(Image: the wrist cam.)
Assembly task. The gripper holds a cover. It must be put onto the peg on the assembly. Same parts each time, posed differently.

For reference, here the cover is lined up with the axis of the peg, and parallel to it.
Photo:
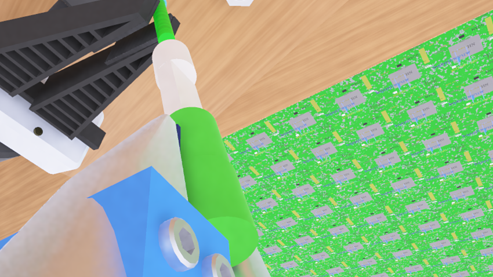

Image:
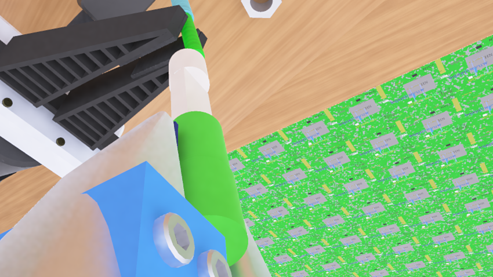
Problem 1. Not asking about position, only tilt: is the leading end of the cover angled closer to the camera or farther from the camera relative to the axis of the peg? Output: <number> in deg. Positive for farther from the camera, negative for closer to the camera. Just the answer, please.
+3
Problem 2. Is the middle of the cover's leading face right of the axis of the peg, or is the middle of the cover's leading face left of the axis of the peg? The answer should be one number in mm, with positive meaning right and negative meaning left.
-4
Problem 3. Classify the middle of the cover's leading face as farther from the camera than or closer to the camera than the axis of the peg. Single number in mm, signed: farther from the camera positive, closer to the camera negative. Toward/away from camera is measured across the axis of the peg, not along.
-2
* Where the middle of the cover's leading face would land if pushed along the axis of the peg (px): [184, 55]

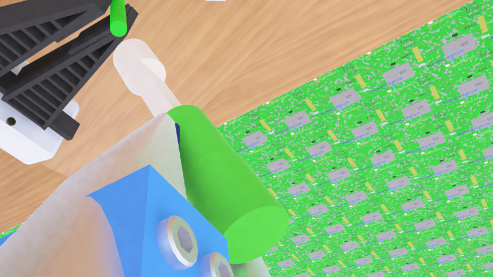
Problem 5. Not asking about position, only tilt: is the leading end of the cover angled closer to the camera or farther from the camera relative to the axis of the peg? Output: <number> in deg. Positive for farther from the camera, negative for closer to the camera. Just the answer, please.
-1
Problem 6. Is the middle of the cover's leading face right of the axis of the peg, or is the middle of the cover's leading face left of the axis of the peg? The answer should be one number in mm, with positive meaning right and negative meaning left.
+4
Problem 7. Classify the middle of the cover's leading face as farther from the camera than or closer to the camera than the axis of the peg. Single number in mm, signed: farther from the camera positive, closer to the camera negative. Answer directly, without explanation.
-1
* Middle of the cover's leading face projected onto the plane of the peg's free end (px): [129, 25]

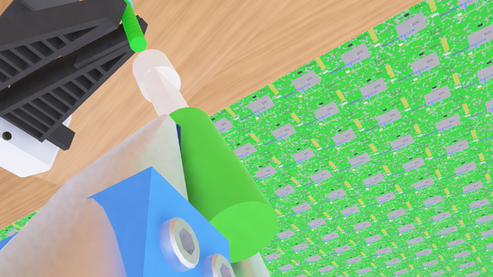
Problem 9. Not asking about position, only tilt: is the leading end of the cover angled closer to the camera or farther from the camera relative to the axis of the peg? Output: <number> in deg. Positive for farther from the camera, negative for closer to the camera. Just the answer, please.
+5
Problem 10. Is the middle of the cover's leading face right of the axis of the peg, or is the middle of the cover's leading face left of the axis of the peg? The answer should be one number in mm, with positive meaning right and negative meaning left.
+1
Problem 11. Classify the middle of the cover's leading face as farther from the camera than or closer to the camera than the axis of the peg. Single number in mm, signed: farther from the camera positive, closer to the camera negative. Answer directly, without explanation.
0
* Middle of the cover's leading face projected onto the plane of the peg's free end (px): [141, 42]

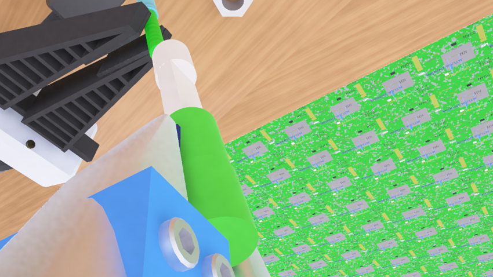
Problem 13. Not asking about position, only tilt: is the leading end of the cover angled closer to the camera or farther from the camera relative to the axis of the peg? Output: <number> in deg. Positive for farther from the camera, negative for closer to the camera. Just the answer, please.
-1
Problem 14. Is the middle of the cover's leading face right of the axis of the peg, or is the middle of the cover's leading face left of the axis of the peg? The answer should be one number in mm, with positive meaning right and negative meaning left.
+4
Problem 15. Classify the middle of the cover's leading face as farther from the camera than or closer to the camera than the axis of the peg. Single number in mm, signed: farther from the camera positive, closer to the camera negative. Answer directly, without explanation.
-2
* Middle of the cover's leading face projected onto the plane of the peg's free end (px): [167, 44]
